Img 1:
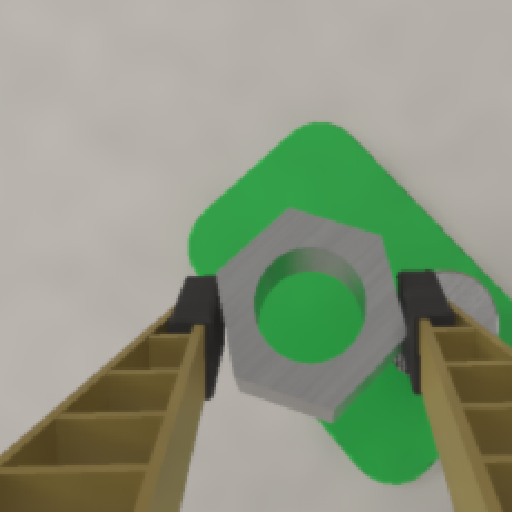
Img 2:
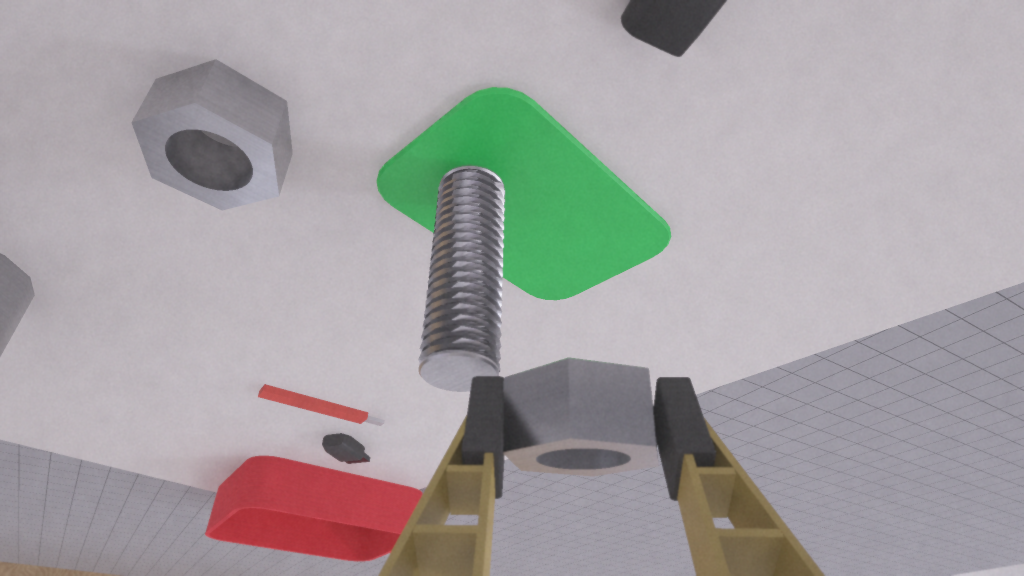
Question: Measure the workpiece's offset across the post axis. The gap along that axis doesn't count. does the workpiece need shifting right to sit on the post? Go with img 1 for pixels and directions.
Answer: yes
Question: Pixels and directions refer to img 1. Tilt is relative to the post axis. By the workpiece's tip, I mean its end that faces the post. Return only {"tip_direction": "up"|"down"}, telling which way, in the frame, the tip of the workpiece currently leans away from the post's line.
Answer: {"tip_direction": "down"}
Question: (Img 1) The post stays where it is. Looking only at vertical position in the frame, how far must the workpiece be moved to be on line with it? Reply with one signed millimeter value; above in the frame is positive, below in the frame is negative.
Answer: +1.1 mm
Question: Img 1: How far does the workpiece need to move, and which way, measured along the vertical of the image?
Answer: 1.1 mm toward the top
